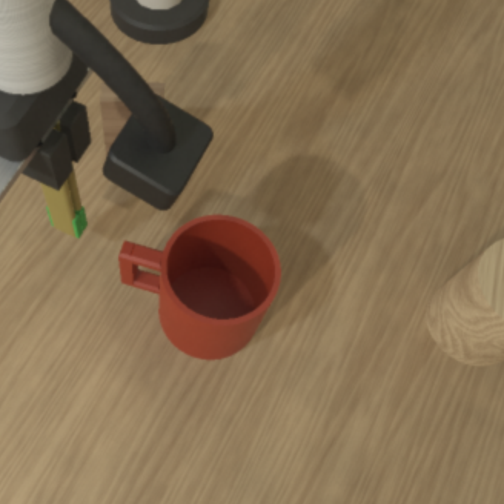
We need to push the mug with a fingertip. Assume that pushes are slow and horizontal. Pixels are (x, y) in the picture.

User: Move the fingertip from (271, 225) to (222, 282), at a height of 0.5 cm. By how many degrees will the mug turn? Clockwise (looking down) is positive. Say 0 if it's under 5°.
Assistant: 0
